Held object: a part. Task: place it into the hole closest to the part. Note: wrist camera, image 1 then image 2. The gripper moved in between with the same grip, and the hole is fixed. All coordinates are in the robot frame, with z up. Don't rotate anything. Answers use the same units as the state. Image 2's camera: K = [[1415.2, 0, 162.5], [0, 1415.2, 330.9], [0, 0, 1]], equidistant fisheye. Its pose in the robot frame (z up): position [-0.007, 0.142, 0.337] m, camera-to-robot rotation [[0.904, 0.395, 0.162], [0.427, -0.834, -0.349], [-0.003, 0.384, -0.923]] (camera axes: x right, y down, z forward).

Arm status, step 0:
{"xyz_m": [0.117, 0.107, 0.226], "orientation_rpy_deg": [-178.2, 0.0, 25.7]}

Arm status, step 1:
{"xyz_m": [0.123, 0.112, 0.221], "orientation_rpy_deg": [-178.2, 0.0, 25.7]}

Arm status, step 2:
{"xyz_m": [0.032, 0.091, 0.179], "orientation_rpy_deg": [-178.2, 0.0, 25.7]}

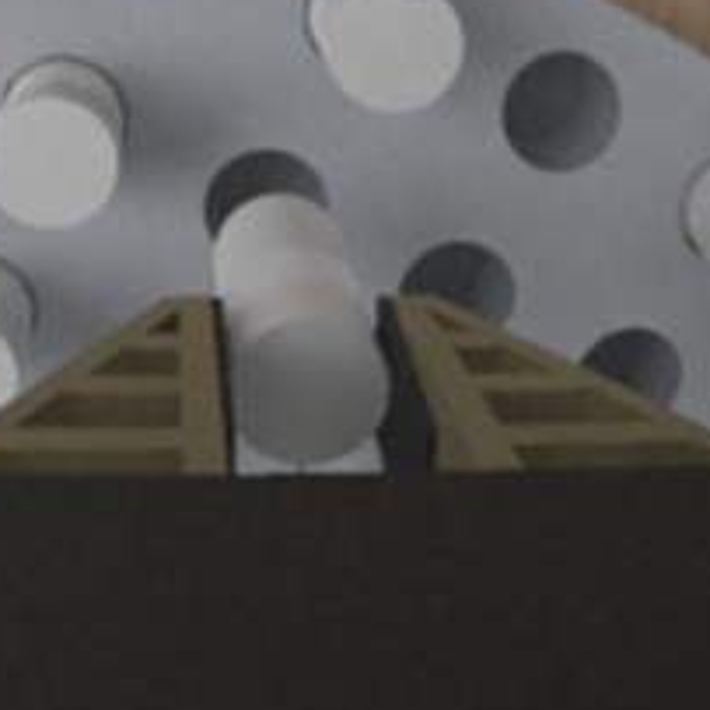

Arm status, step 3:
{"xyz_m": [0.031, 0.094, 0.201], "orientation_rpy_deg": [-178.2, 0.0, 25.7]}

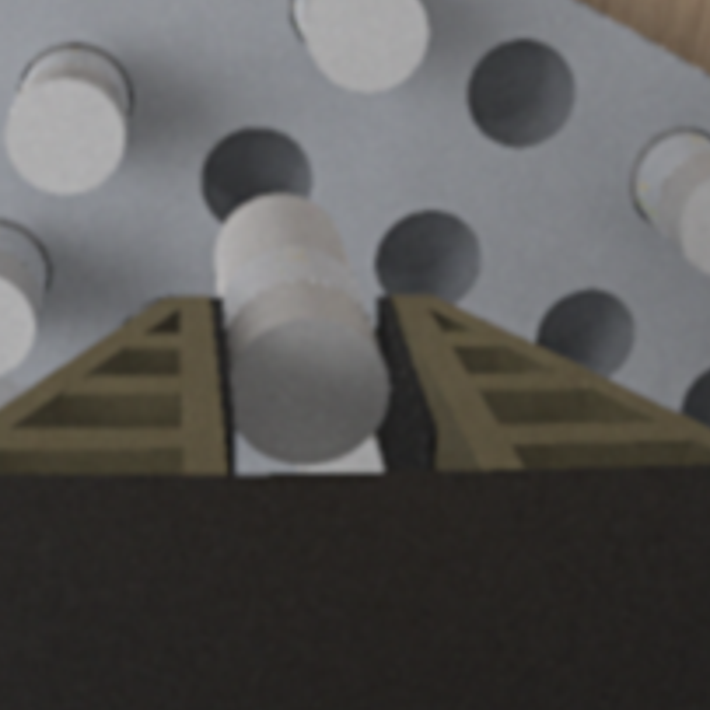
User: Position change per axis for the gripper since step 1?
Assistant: [-0.092, -0.018, -0.020]
